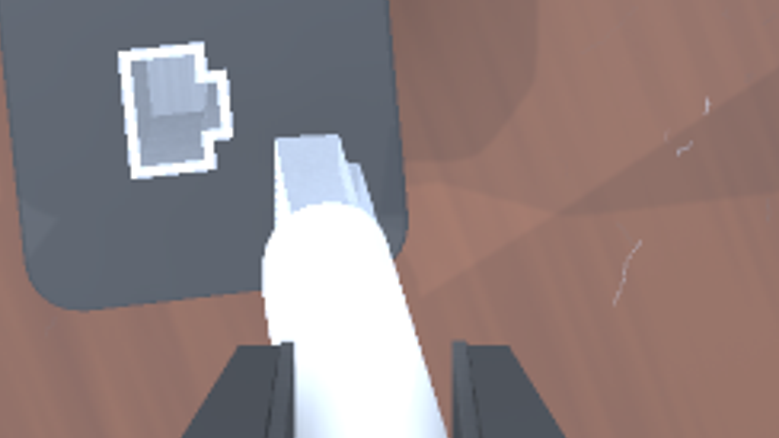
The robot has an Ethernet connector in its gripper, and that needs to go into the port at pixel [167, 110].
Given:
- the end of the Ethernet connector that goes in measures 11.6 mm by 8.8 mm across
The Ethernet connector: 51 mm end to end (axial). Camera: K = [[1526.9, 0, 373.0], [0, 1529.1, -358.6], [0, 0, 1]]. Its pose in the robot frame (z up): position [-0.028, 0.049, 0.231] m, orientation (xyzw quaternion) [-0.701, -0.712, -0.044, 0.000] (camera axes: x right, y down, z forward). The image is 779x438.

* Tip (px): (305,187)
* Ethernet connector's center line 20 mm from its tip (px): (332,299)
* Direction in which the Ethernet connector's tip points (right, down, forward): [-0.16, -0.16, 0.97]
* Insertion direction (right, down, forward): [-0.06, -0.06, 1.00]
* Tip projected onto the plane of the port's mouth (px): (304,146)
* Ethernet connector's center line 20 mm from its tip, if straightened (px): (309,279)
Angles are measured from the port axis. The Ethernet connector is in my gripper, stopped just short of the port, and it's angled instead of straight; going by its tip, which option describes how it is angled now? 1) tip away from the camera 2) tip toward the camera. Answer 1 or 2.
2
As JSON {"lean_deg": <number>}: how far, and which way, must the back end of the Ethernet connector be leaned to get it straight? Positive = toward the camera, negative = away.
{"lean_deg": 5}
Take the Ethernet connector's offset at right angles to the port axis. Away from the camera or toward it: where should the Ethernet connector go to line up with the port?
Toward it
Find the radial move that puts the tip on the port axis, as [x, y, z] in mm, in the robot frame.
[-4.1, -15.1, 0.0]
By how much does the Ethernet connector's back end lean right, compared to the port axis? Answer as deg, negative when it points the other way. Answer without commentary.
6
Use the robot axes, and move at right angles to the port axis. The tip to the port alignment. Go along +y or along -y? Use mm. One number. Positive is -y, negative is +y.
15.1
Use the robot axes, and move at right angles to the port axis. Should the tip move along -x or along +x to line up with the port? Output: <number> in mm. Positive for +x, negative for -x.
-4.1
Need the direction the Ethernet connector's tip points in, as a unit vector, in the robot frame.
[-0.10, -0.10, -0.99]
